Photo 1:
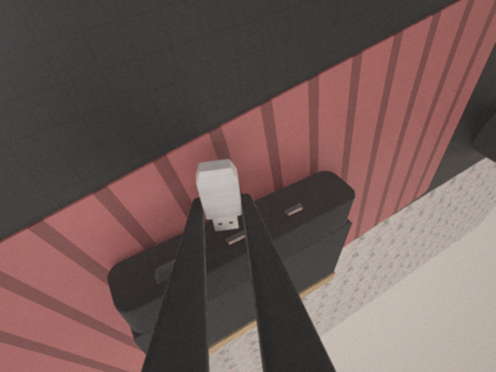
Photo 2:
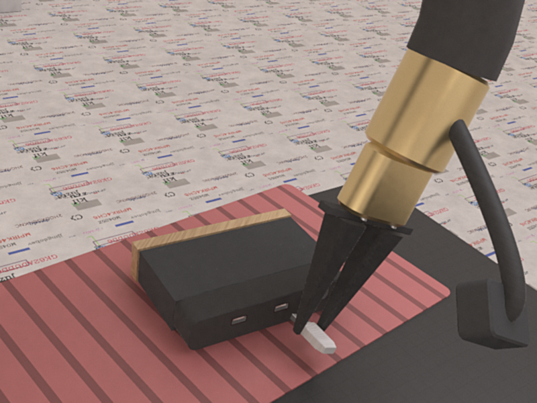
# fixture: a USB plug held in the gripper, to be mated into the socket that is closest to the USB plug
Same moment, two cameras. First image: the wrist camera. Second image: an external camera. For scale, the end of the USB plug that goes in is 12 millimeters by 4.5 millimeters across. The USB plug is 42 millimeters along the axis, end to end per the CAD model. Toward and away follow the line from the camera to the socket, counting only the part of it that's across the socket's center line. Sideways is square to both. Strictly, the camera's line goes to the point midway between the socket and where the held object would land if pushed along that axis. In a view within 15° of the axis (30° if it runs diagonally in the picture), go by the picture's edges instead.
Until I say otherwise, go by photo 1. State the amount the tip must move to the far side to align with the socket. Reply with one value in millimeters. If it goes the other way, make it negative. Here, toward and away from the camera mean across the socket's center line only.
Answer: 2.2
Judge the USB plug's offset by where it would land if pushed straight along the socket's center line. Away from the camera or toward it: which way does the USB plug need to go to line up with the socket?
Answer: away
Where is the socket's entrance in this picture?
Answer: (236, 237)
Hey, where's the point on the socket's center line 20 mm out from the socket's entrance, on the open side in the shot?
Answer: (234, 214)
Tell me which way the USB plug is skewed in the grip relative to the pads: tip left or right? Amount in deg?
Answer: 4 deg right
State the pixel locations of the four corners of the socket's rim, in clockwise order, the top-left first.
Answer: (224, 239), (244, 229), (248, 235), (228, 245)
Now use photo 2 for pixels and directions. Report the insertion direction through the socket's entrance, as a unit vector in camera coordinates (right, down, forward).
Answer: [-0.52, -0.50, 0.70]
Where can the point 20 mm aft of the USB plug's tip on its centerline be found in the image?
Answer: (311, 332)
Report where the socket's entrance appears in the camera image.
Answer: (281, 307)
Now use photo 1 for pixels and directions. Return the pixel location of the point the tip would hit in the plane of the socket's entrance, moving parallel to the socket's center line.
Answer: (228, 241)
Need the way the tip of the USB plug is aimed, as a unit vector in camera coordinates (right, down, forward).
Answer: [0.07, 0.67, 0.74]
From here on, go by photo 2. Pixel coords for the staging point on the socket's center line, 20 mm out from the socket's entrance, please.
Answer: (295, 323)
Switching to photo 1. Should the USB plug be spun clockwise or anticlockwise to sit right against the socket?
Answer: anticlockwise
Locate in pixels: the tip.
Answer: (226, 226)
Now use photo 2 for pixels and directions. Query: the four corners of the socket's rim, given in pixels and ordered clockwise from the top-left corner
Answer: (275, 307), (288, 303), (287, 307), (274, 311)
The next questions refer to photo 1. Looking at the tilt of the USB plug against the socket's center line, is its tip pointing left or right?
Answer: Right
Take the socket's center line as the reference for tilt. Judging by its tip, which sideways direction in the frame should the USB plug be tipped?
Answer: Left
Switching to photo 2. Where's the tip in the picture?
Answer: (296, 316)
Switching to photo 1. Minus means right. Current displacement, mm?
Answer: 4.6 mm
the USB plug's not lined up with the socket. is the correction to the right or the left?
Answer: to the right
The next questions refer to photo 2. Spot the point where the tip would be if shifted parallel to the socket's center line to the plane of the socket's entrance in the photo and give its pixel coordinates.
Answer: (286, 305)
